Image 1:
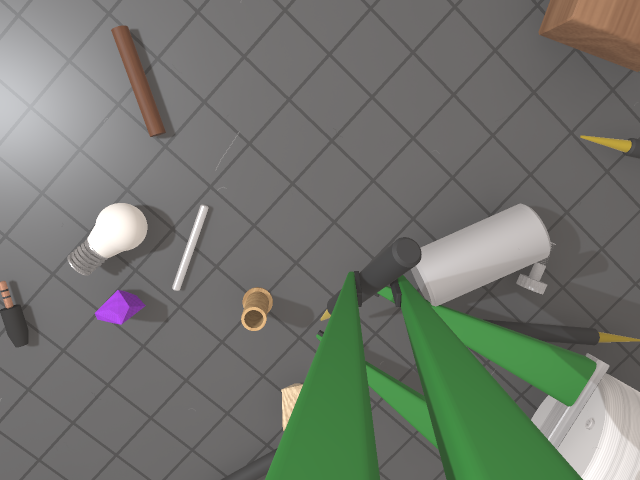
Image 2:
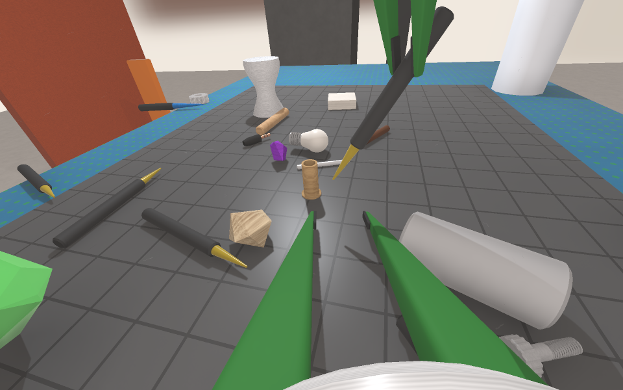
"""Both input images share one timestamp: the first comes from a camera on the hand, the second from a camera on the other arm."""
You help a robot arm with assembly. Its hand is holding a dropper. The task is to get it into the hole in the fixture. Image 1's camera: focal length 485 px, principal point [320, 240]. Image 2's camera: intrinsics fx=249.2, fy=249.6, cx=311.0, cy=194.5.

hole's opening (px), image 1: [253, 319]
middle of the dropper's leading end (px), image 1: [321, 319]
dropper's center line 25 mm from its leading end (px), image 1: [336, 308]
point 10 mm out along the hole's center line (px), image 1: [252, 326]
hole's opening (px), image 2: [309, 163]
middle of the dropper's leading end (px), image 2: [333, 179]
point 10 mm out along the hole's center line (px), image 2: [308, 150]
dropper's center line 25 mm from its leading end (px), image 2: [355, 147]
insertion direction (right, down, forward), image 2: [0.06, 0.81, 0.58]
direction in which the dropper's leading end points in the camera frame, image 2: [-0.48, 0.75, 0.46]
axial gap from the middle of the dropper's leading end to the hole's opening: 2.5 mm
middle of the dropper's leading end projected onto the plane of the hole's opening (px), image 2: [333, 182]
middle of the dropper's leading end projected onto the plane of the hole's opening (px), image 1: [321, 317]

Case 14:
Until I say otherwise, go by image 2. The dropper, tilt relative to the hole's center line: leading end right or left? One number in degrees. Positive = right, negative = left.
-32

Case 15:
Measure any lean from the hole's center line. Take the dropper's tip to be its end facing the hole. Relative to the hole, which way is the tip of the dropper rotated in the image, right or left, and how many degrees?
Left, 32 degrees

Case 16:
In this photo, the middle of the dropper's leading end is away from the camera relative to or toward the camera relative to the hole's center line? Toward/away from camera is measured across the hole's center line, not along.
toward

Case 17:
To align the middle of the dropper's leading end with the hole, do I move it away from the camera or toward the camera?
away

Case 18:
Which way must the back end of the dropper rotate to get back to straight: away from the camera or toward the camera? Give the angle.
Toward the camera, 5°

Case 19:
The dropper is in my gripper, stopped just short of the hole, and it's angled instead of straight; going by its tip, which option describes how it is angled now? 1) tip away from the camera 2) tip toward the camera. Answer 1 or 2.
2

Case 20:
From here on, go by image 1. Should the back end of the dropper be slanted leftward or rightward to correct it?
It should be slanted leftward.
